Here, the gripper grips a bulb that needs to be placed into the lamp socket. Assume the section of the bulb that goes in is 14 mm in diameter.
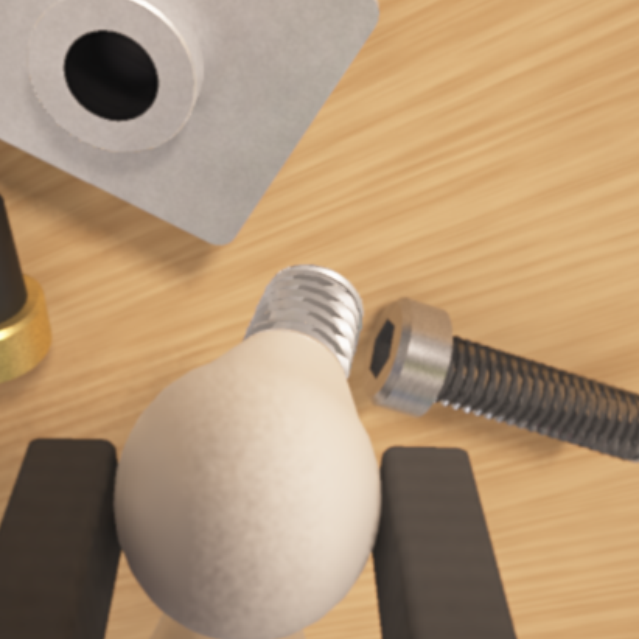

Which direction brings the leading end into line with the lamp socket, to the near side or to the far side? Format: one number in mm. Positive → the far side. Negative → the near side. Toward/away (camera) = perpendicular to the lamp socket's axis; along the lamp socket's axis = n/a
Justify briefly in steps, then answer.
Leading end at (314, 303), lamp socket at (111, 77)
Gap along the axis ≈ 29.9 mm
Pushed straight in, it lands at (322, 188)
Its miss has a component of 33.3 px to the far side
Scale that way ≈ 5.33 px/mm
Offset = 33.3 / 5.33 = 6.2 mm
=> -6.2
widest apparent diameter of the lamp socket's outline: 102 px
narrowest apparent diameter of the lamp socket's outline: 85 px
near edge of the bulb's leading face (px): (332, 268)
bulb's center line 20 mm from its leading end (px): (275, 413)
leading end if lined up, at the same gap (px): (42, 171)
